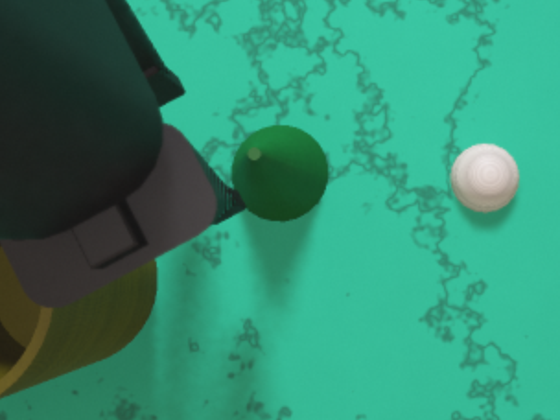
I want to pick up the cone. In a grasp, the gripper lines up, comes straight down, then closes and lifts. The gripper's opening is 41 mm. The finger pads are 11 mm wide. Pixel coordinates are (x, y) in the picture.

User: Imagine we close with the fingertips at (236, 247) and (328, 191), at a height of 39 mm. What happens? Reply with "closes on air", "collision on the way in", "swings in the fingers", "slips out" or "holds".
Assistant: closes on air
